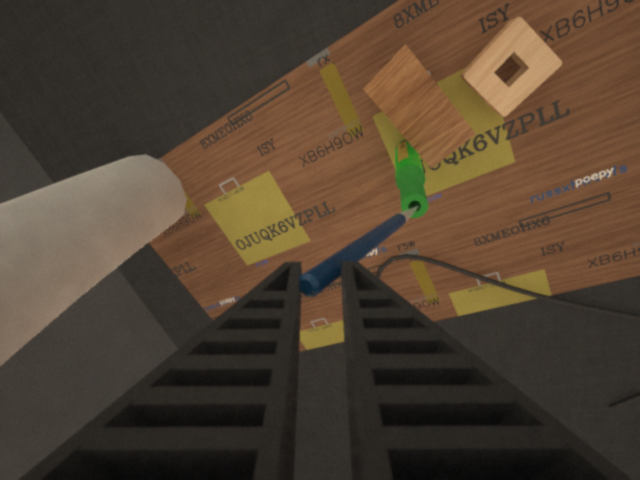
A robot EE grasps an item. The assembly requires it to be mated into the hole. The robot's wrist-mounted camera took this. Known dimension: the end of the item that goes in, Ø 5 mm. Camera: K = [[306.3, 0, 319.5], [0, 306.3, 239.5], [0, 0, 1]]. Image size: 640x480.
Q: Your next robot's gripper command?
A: Tilt the item's rear end 13.7° to the right and 16.6° further from the camera, pivoting on its tip. Shift the item 1.3 mm to the left. Then slide it straight in.
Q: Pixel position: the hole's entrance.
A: (414, 206)
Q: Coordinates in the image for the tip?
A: (417, 206)
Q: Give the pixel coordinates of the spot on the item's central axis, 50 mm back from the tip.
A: (386, 229)
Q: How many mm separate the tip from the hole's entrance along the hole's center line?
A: 0.3 mm
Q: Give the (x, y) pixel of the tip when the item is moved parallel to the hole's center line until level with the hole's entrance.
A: (417, 206)
